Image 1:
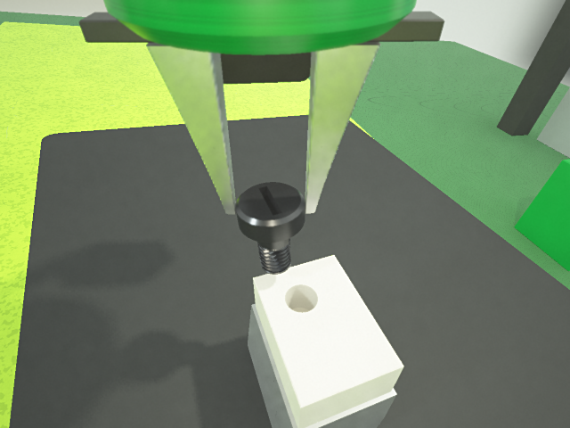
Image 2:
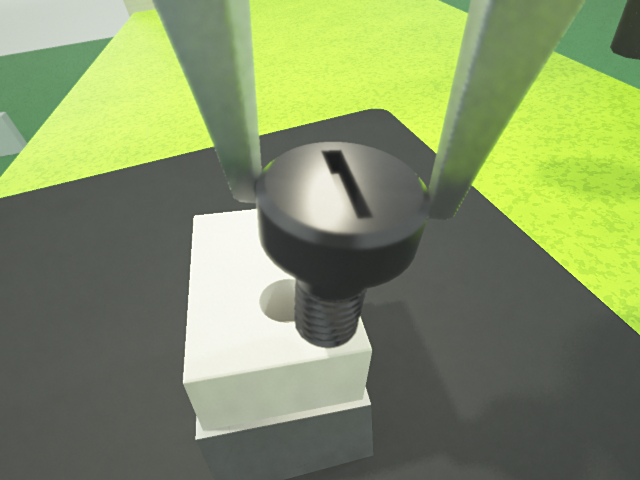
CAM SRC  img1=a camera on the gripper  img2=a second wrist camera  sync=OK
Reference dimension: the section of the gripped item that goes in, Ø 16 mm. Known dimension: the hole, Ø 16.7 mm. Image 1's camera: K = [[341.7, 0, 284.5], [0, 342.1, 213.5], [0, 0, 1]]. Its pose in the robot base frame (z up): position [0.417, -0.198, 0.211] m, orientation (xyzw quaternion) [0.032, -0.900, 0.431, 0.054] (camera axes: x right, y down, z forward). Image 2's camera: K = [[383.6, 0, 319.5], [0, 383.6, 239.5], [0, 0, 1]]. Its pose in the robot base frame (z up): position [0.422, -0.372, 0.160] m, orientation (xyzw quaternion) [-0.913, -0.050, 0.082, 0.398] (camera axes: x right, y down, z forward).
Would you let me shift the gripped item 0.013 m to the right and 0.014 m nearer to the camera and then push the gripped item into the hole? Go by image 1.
Not yet. Swing the gripped item's rear end 3° to the right, pivoting on its tip. Then make that move, and guide it straight in.
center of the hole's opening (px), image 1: (301, 298)
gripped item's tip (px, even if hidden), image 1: (276, 263)
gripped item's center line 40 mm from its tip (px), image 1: (269, 201)
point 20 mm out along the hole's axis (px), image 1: (302, 272)
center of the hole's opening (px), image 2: (287, 299)
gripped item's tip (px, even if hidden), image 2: (326, 321)
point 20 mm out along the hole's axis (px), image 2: (284, 248)
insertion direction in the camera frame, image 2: [-0.02, 0.76, 0.65]
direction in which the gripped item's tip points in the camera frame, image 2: [-0.07, 0.73, 0.68]
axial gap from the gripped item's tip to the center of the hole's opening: 0.010 m
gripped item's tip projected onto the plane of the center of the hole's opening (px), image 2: (324, 345)
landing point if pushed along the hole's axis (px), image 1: (276, 276)
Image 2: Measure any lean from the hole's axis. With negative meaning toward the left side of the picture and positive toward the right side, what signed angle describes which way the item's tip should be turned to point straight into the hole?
+3°
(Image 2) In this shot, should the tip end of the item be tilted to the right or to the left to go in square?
It should be tilted to the right.
